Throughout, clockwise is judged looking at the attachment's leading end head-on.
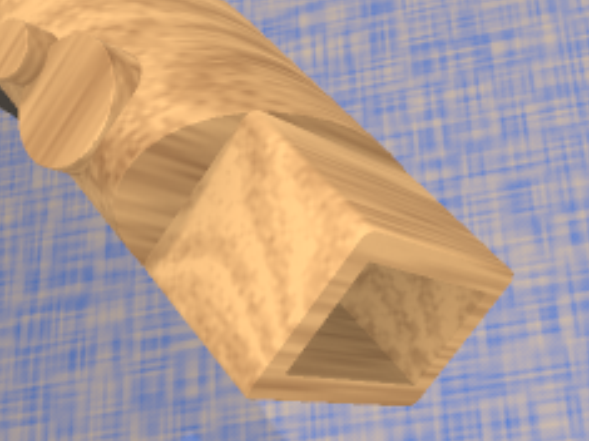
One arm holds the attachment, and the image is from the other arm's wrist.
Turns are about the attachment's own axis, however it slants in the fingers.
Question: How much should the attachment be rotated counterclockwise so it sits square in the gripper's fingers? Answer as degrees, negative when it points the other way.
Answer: -17.2
